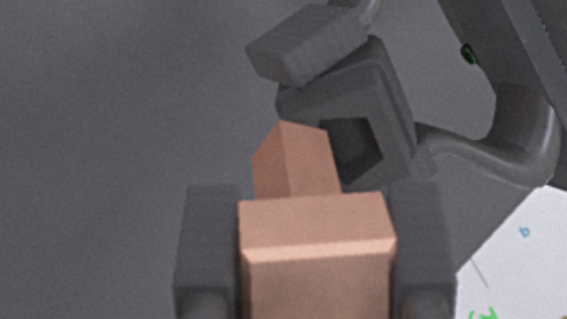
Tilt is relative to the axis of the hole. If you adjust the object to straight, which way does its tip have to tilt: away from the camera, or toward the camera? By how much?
Away from the camera, 5 degrees
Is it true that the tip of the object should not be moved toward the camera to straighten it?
Yes
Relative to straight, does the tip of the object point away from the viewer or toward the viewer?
toward
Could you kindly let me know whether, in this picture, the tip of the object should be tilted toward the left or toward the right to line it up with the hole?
The tip should be tilted toward the right.
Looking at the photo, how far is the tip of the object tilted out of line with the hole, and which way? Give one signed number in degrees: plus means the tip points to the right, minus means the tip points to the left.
-9°
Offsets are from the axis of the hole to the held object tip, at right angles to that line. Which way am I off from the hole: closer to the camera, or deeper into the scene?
Closer to the camera.
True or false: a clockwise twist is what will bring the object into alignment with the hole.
False
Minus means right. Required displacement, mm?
-8.2 mm
